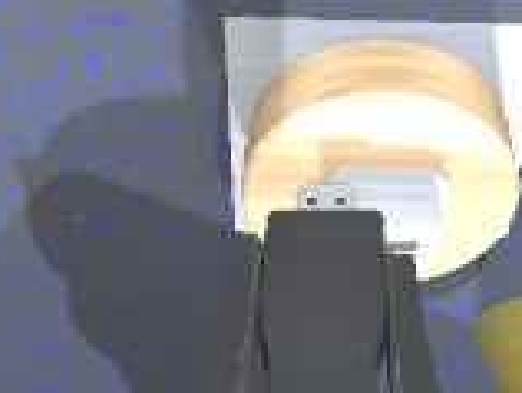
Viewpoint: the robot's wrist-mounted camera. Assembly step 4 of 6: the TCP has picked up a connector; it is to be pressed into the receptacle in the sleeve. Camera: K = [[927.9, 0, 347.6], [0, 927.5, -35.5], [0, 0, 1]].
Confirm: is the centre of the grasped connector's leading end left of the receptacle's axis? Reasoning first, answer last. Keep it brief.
Tip at (326, 189), receptacle at (388, 245)
Gap along the axis ≈ 2.3 mm
Pushed straight in, it lands at (327, 176)
Its miss has a component of 61.0 px left
Scale that way ≈ 6.93 px/mm
Offset = 61.0 / 6.93 = 8.8 mm
So: yes
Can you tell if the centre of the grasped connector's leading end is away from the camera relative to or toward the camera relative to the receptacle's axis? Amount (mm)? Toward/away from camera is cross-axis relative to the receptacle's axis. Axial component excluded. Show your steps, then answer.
Tip at (326, 189), receptacle at (388, 245)
Gap along the axis ≈ 2.3 mm
Pushed straight in, it lands at (327, 176)
Its miss has a component of 69.1 px toward the camera
Scale that way ≈ 4.67 px/mm
Offset = 69.1 / 4.67 = 14.8 mm
So: toward, 14.8 mm
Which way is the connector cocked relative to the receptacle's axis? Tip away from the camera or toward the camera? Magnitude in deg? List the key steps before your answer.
If it were straight, the connector would be seen about 48° from end-on
It's seen about 48° from end-on
Its back end leans 48 - 48 = 0°
So: 0 degrees
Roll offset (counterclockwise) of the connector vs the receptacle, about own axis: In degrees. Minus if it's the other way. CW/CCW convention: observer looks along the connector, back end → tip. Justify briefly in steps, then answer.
Across its tip, its midline runs from (297, 189) to (356, 189)
Matched to the receptacle, that would run from (296, 188) to (356, 189)
So it's rolled about 2° counterclockwise
So: 2
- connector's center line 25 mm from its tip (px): (322, 354)
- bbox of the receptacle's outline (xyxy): [360, 238, 417, 251]
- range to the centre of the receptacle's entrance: 14.4 cm
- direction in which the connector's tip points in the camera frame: [0.00, -0.57, 0.83]
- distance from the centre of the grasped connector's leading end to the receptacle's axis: 17.2 mm
